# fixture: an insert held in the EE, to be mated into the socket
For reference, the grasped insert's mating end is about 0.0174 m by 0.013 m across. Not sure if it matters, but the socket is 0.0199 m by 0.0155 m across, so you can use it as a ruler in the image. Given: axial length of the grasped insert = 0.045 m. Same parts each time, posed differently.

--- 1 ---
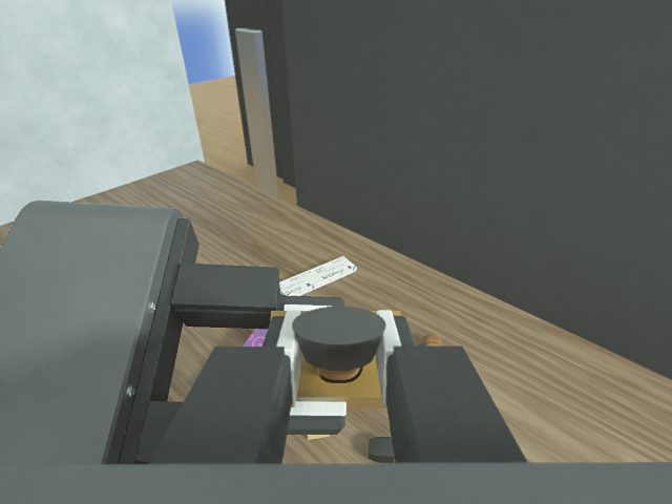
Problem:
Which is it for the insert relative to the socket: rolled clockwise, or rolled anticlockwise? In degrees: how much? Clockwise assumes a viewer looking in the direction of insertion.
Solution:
0.0°

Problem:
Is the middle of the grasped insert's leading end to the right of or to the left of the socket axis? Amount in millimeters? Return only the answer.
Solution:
0.0 mm

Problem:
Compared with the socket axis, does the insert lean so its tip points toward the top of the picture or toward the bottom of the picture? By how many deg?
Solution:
0.0°

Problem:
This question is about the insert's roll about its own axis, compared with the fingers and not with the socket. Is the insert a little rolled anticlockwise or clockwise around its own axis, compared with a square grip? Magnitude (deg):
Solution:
0.0°

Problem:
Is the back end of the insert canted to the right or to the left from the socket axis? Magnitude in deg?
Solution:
0.0°

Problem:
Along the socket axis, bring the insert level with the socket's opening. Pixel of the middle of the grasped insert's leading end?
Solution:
(339, 363)

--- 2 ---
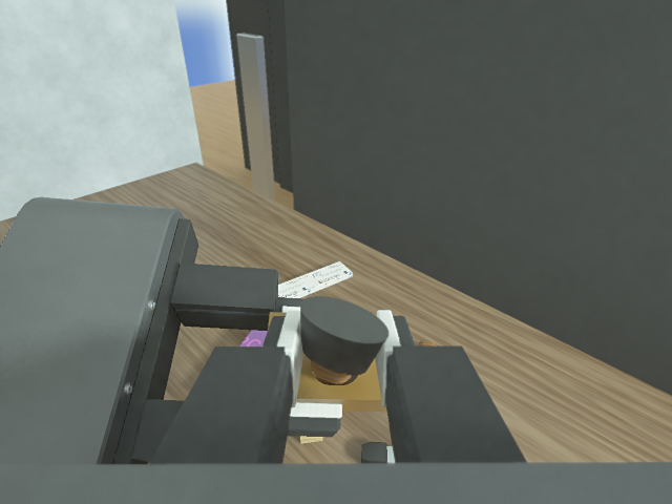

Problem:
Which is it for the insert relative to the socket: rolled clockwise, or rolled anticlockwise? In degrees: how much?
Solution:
Clockwise, 19.1°

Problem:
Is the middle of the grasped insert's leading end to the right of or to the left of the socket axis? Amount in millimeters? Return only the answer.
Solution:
Left, 1.7 mm

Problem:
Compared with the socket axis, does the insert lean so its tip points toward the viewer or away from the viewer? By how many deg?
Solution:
Toward, 3.1°

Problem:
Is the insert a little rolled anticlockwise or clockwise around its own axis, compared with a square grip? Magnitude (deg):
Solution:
Clockwise, 19.7°

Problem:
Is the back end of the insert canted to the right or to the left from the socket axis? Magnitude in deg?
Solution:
Right, 4.3°

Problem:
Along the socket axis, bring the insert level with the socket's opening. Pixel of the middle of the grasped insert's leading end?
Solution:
(331, 368)

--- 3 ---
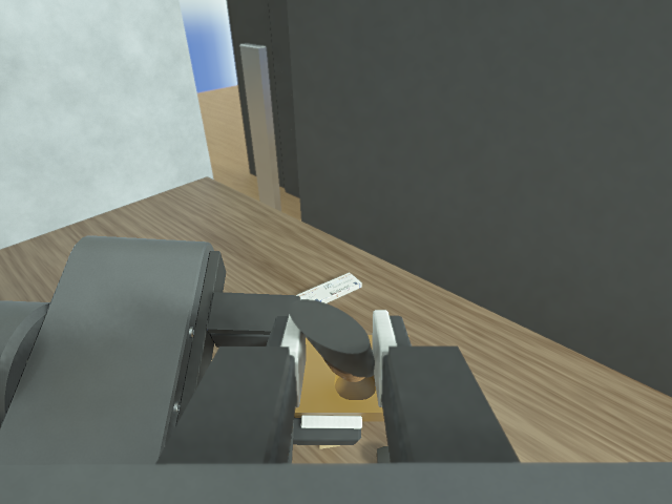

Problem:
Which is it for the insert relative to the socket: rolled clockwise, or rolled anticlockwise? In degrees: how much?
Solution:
Clockwise, 31.8°

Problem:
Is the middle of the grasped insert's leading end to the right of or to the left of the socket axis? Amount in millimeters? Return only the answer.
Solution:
Left, 3.6 mm

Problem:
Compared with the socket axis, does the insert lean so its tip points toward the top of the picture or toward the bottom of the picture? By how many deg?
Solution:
Up, 0.9°

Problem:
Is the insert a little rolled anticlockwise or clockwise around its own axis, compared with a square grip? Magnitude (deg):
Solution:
Clockwise, 31.7°

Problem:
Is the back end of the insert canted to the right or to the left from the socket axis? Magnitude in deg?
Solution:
Left, 9.8°

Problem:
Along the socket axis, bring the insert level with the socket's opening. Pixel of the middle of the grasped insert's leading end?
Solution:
(348, 380)

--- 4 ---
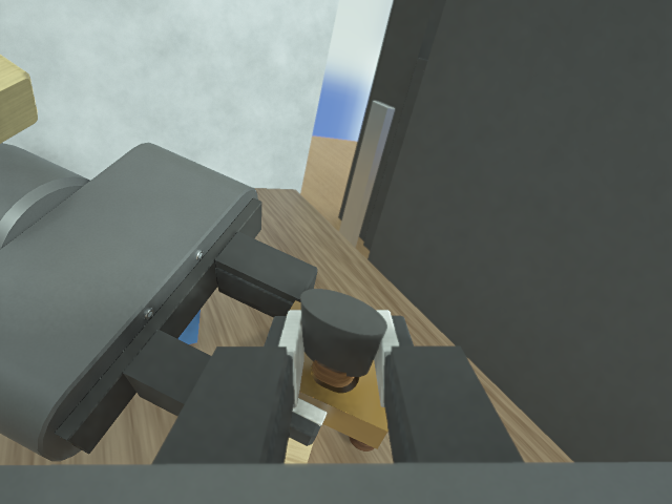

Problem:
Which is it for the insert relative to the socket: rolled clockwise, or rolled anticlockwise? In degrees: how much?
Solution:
0.0°

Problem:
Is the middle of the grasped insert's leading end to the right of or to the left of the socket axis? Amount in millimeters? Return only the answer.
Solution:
Left, 0.9 mm

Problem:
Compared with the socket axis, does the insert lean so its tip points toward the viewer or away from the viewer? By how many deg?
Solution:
0.0°

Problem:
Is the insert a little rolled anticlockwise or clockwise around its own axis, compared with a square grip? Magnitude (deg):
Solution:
Clockwise, 22.8°

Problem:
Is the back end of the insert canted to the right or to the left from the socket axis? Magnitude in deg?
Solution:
0.0°

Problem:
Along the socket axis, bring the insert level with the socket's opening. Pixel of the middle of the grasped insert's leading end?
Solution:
(333, 370)

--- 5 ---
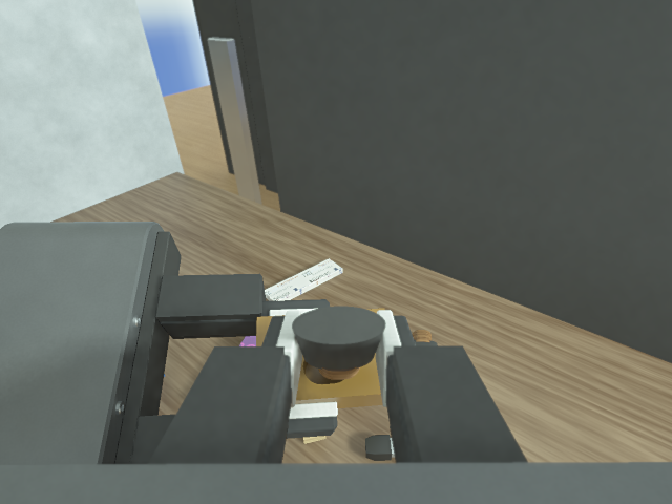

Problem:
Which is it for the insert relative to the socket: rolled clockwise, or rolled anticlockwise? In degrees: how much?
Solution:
Clockwise, 3.1°

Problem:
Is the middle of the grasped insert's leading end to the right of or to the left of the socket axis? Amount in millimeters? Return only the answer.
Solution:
Right, 4.7 mm

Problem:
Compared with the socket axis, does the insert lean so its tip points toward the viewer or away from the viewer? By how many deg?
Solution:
Away, 0.4°

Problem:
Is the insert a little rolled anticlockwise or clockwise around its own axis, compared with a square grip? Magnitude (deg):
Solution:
Anticlockwise, 1.0°

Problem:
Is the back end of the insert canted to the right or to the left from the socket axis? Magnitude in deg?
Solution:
Right, 0.4°

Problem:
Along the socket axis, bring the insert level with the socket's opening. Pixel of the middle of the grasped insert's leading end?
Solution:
(339, 364)

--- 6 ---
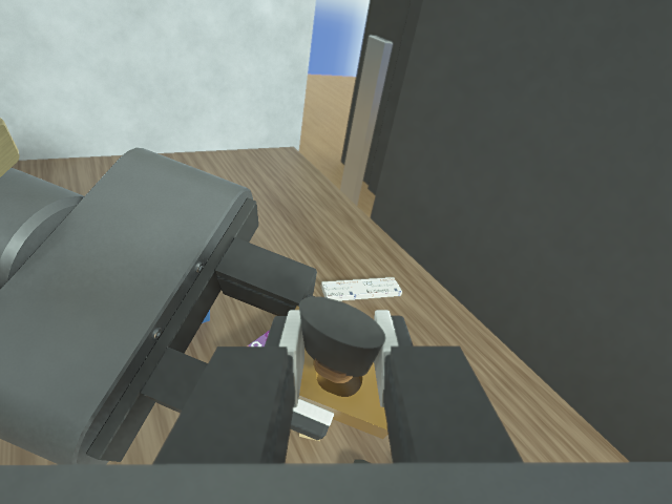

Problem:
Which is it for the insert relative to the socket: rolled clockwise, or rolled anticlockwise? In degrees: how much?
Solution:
Clockwise, 4.8°

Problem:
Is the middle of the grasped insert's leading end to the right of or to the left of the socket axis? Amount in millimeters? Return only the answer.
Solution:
Left, 2.3 mm

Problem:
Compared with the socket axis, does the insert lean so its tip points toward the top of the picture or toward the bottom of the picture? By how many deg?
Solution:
Down, 1.2°

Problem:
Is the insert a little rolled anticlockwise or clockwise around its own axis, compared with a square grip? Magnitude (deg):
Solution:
Clockwise, 25.0°

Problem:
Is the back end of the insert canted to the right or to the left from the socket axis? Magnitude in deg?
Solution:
Right, 1.8°

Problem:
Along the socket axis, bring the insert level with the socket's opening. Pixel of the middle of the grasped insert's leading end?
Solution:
(334, 371)
